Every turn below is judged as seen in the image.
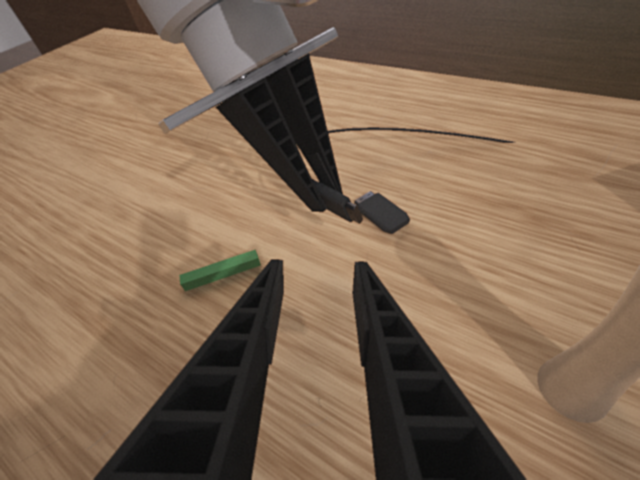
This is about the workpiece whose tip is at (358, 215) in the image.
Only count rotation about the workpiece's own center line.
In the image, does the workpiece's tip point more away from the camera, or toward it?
toward

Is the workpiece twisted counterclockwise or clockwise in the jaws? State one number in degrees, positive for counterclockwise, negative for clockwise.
18.8
